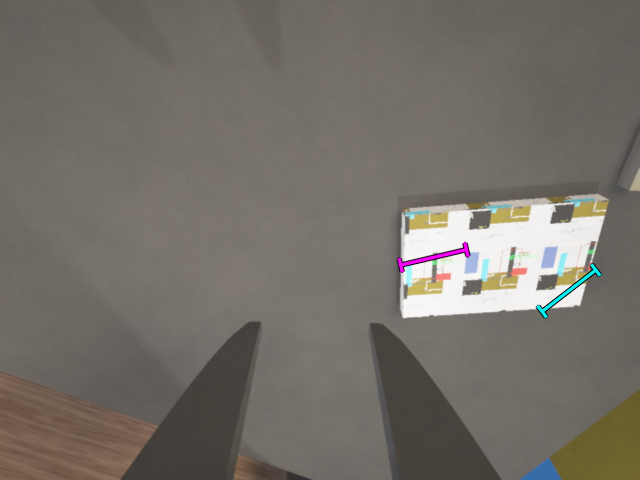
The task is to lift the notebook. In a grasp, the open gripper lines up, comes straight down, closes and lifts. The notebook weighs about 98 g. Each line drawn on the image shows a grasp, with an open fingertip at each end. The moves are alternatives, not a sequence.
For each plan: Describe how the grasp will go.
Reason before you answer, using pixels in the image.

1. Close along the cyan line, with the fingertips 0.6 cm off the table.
Open fingertips: (542, 311) and (595, 270)
Way in: clear.
The fingers overlap it by 0.5 cm from their tips.
They only catch its edge, so the first finger pushes it aside.
Answer: A finger catches its edge, and pushes it aside.

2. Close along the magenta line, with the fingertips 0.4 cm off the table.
Open fingertips: (400, 265) and (466, 249)
Way in: a finger hits the notebook at (469, 251).
Answer: A finger hits the notebook on the way in.
